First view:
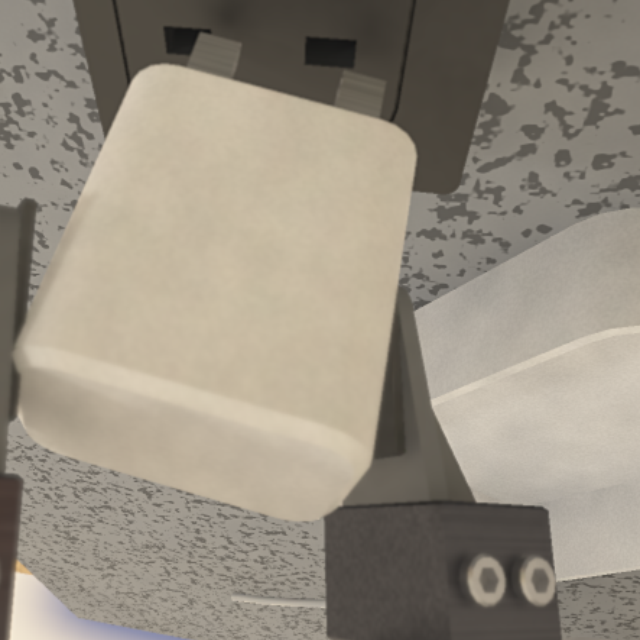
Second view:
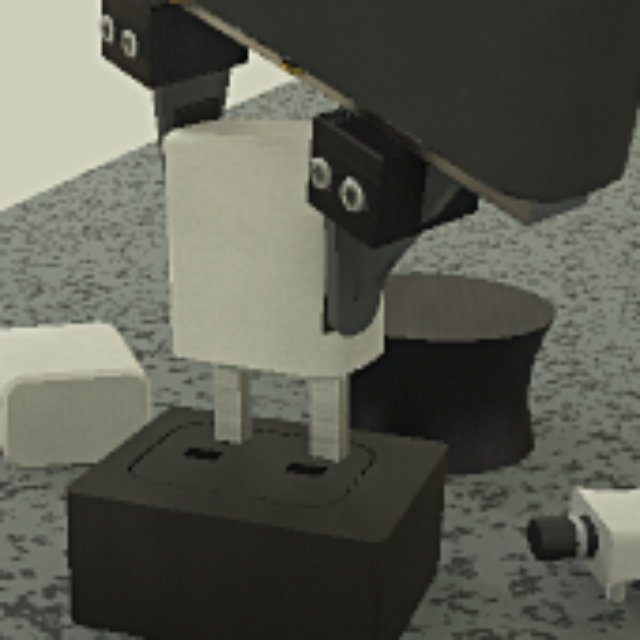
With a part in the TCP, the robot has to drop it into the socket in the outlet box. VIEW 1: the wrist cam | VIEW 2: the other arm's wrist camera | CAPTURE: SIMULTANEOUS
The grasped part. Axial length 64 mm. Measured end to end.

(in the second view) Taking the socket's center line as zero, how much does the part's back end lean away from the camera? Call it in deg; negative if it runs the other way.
1
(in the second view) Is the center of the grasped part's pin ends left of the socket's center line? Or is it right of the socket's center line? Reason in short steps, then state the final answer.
Leading end at [280, 449], socket at [253, 461]
Gap along the axis ≈ 3.5 mm
Pushed straight in, it lands at [280, 465]
Its miss has a component of 26.4 px right
Scale that way ≈ 5.01 px/mm
Offset = 26.4 / 5.01 = 5.3 mm
Final answer: right
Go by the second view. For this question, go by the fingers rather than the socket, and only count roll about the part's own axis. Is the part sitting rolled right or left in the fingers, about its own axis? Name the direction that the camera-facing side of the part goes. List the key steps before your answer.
Across its leading end, its midline runs from [220, 438] to [344, 460]
Square in the fingers, that would run from [237, 431] to [327, 468]
So it's rolled about 21° right
Final answer: right
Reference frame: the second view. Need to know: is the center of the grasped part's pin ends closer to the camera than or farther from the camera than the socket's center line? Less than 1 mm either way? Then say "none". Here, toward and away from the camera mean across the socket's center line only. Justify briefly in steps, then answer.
The second view: leading end at [280, 449], socket at [253, 461]
The first view: leading end at [290, 64], socket at [258, 47]
Let g be the gap along the axis, d the offset away from the second view's camera, and s the offset to the right in the second view
s ≈ 5.3 mm
In the second view it looks 2.6 mm out along the axis: 0.93 g + 0.37 d = 2.6
In the first view it looks 1.2 mm out along the axis: 0.63 g - 0.66 d - 0.41 s = 1.2
Solving: g = 3.5 mm, d = -1.8 mm
Final answer: closer
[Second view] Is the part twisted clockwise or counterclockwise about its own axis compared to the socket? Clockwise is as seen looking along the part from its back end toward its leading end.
clockwise
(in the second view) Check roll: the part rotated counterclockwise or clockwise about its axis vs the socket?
clockwise
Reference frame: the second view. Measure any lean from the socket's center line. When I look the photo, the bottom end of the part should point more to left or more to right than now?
left
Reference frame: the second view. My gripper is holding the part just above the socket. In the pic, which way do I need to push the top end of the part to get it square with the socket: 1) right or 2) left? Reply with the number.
1
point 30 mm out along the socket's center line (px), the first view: [219, 191]
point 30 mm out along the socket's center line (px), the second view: [256, 317]
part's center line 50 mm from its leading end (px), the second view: [275, 199]
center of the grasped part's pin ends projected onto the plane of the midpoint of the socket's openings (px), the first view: [294, 49]
